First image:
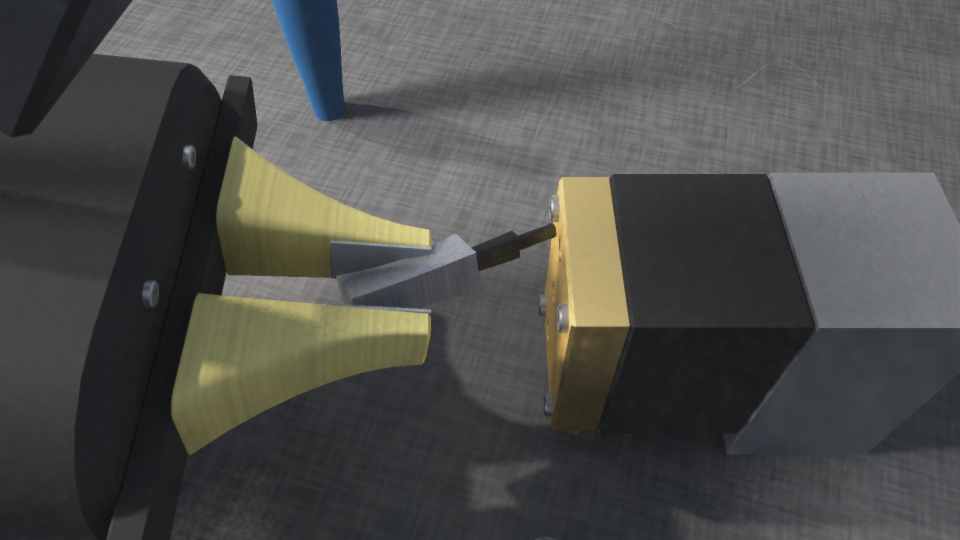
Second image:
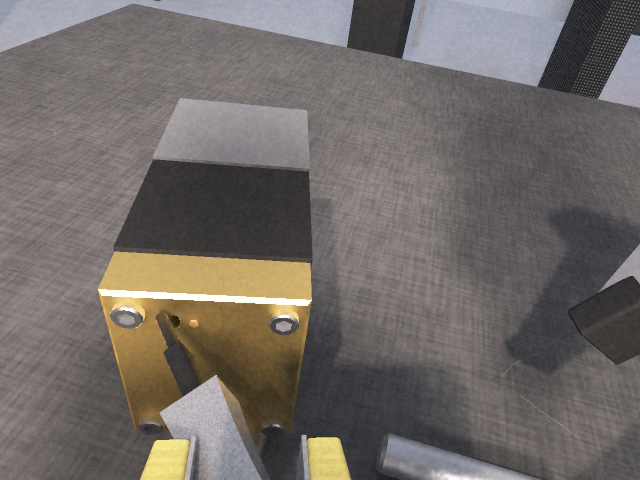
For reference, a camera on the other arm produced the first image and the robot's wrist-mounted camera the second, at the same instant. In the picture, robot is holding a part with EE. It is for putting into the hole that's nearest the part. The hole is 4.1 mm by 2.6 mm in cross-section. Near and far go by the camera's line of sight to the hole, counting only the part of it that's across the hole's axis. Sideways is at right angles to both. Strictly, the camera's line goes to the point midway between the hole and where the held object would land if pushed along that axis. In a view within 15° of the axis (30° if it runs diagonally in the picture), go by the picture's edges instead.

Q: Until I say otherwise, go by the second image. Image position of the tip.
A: (162, 318)

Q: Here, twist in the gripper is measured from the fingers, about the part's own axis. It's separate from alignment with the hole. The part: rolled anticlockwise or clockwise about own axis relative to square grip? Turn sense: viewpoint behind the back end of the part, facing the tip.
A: anticlockwise

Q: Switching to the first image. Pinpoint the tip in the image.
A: (553, 230)

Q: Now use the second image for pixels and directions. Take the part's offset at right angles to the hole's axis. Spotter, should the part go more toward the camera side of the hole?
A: No

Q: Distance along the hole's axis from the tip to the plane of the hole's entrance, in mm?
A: 1.6 mm

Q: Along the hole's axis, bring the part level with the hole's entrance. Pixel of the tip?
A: (164, 312)

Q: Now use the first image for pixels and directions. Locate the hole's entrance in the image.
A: (559, 242)

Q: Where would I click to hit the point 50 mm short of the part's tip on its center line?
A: (361, 302)

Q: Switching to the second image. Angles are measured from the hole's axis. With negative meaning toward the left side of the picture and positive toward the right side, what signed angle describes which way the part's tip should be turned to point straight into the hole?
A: +26°

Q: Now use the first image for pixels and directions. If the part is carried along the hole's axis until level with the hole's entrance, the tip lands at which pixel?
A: (560, 230)

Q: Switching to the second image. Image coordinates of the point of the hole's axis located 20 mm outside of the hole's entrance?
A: (151, 408)

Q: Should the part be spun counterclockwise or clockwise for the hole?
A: Clockwise

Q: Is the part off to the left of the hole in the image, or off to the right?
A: It's off to the left.

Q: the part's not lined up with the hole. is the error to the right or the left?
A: to the left

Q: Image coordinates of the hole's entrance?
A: (173, 322)

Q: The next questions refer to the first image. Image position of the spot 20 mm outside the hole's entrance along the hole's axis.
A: (478, 242)

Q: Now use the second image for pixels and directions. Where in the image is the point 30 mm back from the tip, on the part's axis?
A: (215, 437)

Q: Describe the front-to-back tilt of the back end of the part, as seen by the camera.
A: Leaning toward the camera

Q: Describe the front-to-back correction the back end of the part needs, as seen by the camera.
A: Leaning away from the camera

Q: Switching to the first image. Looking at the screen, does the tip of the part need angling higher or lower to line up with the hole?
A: Lower

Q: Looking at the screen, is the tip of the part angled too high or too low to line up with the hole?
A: Too high

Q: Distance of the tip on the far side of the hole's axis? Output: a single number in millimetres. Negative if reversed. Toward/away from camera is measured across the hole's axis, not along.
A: -1.3

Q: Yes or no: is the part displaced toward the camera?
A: Yes
